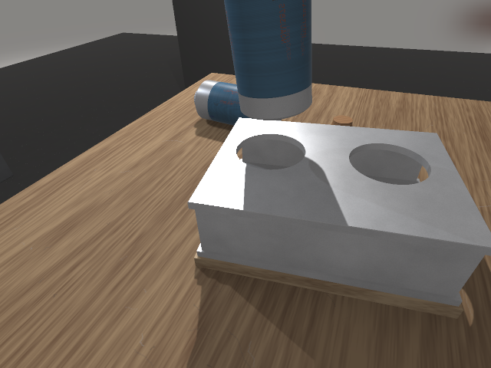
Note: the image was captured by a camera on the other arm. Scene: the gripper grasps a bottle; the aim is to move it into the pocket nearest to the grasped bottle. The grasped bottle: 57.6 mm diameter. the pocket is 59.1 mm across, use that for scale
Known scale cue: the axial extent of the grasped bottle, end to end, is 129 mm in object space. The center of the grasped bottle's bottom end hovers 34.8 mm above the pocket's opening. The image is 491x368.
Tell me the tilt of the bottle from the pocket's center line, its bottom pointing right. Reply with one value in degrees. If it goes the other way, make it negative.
6
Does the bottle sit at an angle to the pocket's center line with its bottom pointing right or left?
Right
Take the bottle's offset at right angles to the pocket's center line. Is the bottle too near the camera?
No
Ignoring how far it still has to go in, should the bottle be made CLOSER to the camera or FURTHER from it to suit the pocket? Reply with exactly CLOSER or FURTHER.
CLOSER
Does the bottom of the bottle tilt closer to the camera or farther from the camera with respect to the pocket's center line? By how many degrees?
2 degrees closer
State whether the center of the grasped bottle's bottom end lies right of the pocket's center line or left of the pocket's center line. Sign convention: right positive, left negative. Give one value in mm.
3
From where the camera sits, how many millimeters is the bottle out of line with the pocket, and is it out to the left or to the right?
3 mm, to the right
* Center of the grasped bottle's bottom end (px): (275, 106)
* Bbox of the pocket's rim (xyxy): [236, 133, 305, 169]
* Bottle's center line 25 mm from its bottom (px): (273, 75)
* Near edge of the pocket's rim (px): (269, 169)
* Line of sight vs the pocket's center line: 59 degrees
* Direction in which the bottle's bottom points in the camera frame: [0.15, 0.81, 0.56]
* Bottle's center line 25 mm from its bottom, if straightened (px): (276, 75)
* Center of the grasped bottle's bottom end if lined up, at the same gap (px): (271, 111)
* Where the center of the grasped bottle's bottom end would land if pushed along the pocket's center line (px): (274, 143)
